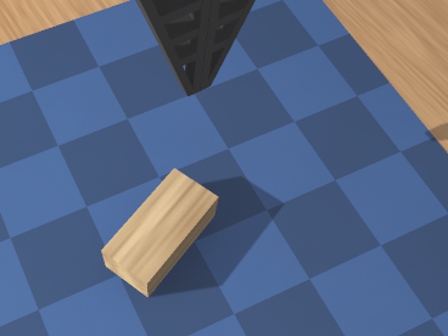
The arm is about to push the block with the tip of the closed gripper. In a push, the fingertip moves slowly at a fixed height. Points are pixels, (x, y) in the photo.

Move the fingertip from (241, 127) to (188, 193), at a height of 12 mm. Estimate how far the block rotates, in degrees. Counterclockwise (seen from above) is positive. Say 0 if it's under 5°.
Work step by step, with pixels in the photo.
In the photo, it goes mostly down.
The center of mass is at (161, 232).
The push's line passes through the center of mass.
Pushing down, through the center of mass, slides it with almost no turn.
Answer: 0
